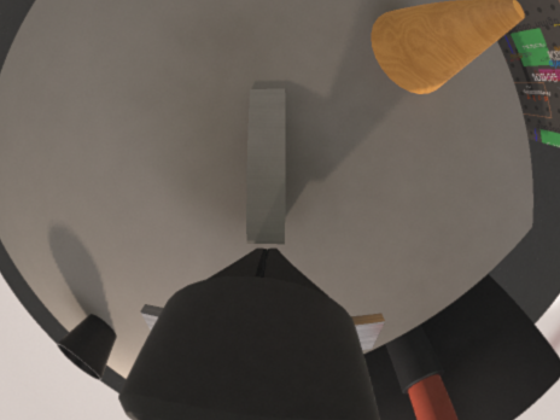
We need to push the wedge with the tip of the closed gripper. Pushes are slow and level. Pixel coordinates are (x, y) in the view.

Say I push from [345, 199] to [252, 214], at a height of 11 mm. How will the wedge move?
It slides, and turns clockwise by about 40° (seen from above).
